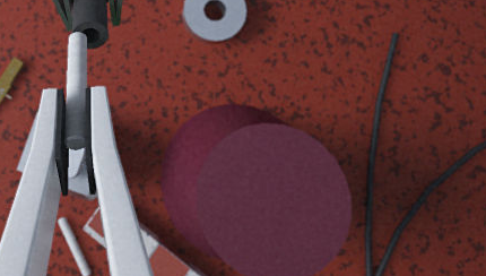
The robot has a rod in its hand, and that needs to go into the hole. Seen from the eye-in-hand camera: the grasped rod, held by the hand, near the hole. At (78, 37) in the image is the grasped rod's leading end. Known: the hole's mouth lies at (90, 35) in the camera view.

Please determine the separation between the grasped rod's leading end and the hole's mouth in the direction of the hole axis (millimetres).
0.8

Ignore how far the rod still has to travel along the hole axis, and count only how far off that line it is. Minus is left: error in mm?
-3.8 mm

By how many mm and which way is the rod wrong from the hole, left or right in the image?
3.8 mm left

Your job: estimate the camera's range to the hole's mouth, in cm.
17.2 cm

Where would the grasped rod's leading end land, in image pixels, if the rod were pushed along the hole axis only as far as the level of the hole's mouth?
(78, 36)

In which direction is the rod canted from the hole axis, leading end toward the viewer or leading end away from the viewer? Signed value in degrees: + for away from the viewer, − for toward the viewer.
0

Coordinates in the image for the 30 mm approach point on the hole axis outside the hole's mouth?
(90, 107)

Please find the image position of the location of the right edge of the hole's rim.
(99, 35)

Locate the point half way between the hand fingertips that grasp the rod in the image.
(77, 108)

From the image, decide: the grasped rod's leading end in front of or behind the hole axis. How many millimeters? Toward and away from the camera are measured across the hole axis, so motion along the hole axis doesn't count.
0.3 mm behind

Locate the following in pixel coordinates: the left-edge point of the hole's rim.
(80, 35)
